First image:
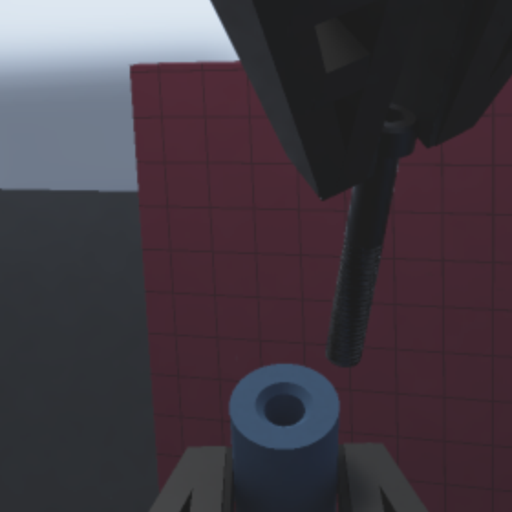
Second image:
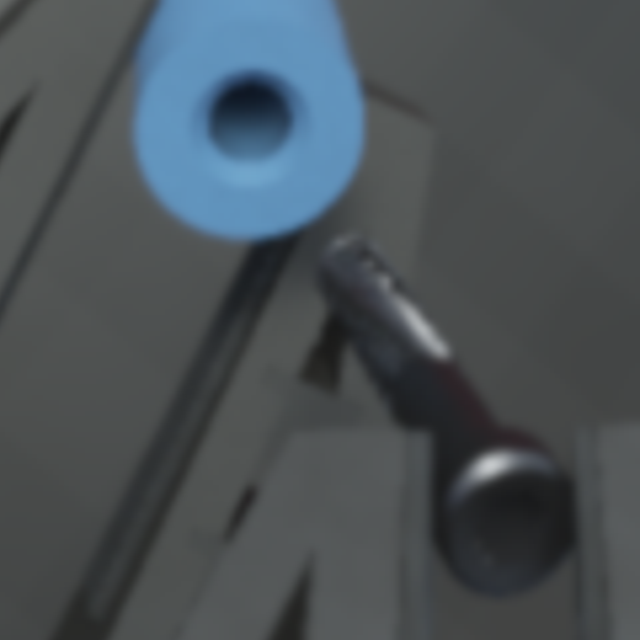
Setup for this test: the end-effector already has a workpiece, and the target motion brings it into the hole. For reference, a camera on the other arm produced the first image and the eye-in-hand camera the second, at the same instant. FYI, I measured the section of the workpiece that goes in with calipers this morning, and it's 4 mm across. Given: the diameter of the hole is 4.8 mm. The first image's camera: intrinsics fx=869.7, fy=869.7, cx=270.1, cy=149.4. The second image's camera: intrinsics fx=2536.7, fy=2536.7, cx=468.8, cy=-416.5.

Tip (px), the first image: [343, 355]
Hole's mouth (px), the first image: [284, 404]
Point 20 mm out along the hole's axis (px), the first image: [282, 267]
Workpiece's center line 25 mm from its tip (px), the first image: [380, 147]
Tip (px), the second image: [350, 272]
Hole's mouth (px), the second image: [250, 128]
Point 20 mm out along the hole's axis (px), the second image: [272, 271]
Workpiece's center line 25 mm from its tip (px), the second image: [488, 490]
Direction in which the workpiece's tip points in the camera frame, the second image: [-0.28, -0.11, 0.95]
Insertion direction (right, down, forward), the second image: [-0.14, -0.13, 0.98]
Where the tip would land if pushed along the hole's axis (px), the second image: [335, 205]
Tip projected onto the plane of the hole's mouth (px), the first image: [340, 416]

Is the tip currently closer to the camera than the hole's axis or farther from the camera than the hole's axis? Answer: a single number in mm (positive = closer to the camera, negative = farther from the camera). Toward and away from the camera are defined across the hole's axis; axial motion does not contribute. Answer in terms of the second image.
-5.4

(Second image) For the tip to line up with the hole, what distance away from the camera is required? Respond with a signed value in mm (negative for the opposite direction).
-5.4

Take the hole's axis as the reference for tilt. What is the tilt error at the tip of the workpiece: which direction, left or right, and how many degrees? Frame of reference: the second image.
Left, 8°
